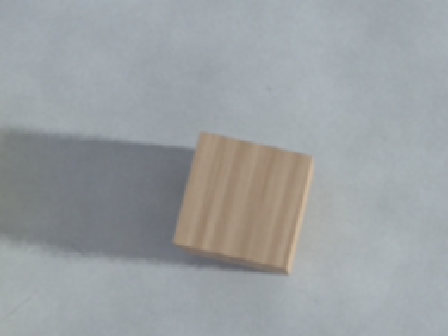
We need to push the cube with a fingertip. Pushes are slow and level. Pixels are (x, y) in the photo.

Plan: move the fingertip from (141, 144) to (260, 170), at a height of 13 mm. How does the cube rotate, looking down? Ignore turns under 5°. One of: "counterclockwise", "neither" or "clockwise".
clockwise
